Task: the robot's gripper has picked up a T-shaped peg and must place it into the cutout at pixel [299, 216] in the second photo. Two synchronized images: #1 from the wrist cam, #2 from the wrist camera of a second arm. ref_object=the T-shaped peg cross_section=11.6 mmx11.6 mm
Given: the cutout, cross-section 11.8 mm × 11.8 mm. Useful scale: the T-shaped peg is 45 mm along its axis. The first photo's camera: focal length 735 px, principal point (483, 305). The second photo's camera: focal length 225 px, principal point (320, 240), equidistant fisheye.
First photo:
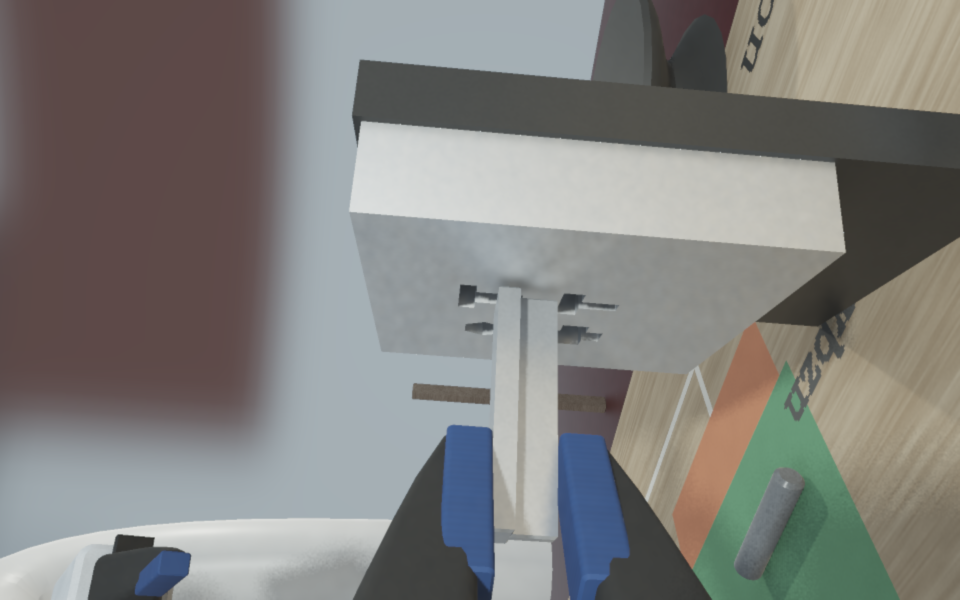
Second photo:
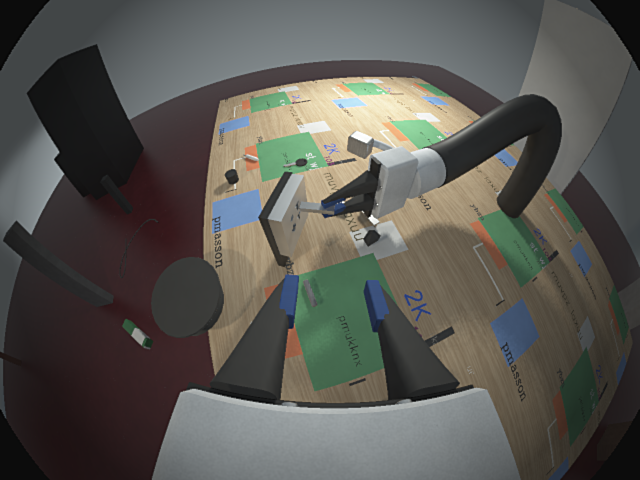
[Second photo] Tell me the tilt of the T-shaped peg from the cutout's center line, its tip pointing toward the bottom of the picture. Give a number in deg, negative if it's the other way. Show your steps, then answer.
Tip at (300, 207)
30 mm back along its center line: (323, 209)
If it were straight, that would be at (322, 211)
The difference has a component of 2.2 px toward the top of the picture
At about 0.78 px/mm, that's 2.2 / 0.78 = 2.8 mm
Its tail end leans asin(2.8 / 30) = 5° that way, so its tip points toward the bottom of the picture
Final answer: +5
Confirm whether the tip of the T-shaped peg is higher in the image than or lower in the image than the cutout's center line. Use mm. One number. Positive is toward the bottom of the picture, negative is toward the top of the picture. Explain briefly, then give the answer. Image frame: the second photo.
Tip at (300, 207), cutout at (299, 216)
Gap along the axis ≈ 1.8 mm
Pushed straight in, it lands at (299, 207)
Its miss has a component of 8.7 px toward the top of the picture
Scale that way ≈ 0.75 px/mm
Offset = 8.7 / 0.75 = 11.6 mm
Final answer: -11.6
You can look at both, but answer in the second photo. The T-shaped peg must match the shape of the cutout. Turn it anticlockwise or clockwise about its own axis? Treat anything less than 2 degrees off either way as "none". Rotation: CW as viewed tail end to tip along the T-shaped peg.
none
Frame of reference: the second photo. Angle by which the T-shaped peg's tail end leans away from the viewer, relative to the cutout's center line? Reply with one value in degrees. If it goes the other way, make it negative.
+5
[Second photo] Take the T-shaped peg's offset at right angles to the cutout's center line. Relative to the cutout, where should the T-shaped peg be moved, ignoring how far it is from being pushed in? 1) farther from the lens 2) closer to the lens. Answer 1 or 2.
1
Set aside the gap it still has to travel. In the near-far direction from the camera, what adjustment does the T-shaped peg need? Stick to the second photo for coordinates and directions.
Move it farther from the camera.
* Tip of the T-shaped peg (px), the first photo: (526, 301)
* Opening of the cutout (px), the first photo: (588, 305)
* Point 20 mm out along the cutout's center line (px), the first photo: (587, 403)
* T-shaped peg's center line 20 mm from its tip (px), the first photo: (524, 399)
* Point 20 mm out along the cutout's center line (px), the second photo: (313, 219)
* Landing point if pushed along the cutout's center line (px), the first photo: (526, 292)
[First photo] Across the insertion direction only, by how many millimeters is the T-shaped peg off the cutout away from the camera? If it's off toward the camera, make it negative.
-6.5 mm
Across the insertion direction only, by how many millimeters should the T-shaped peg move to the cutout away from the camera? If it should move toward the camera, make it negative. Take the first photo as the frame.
+6.5 mm
